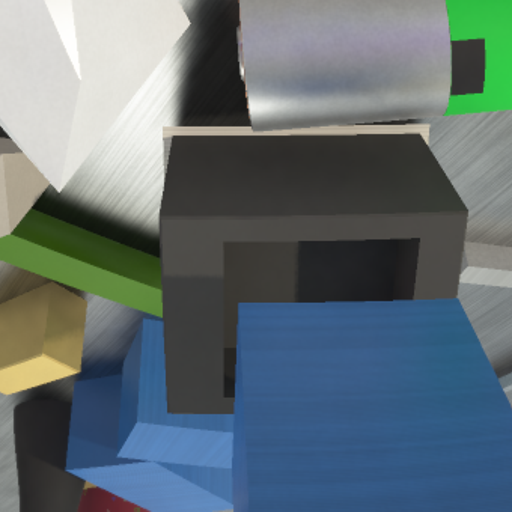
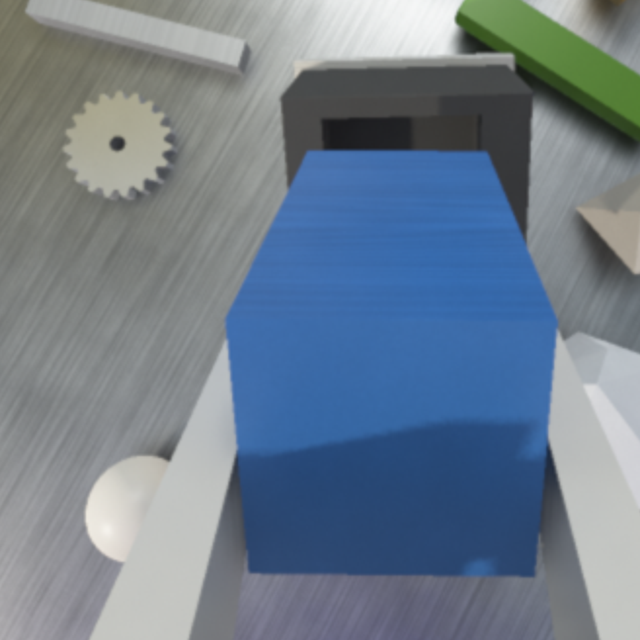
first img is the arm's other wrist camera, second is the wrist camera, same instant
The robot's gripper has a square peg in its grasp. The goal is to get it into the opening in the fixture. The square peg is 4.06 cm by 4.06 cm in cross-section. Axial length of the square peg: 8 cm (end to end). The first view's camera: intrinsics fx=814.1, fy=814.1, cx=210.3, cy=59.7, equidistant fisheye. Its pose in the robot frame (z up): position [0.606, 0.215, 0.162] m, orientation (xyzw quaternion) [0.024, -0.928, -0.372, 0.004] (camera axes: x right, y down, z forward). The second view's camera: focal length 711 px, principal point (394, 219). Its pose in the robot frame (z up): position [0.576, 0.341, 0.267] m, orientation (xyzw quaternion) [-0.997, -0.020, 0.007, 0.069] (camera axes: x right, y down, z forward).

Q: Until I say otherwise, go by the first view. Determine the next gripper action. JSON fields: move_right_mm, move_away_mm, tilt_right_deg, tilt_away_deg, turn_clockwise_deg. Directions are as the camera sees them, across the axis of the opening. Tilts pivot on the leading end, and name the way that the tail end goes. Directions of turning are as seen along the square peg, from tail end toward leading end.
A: {"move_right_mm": -2.0, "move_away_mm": 1.3, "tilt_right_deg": -1, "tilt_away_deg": 0, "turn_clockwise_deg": -1}
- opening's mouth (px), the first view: (318, 323)
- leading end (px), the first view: (340, 389)
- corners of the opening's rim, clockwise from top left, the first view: (223, 242), (420, 237), (401, 391), (223, 397)
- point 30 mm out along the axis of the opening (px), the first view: (333, 409)
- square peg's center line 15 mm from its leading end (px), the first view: (351, 440)
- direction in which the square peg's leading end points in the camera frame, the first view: [0.00, -0.27, 0.96]
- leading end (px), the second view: (397, 234)
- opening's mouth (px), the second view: (402, 193)
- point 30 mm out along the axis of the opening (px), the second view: (404, 234)
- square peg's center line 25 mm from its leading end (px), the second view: (395, 279)
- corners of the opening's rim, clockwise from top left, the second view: (321, 118), (481, 114), (478, 262), (329, 265)
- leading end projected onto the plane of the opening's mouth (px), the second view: (396, 199)
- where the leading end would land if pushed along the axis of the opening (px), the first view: (326, 316)
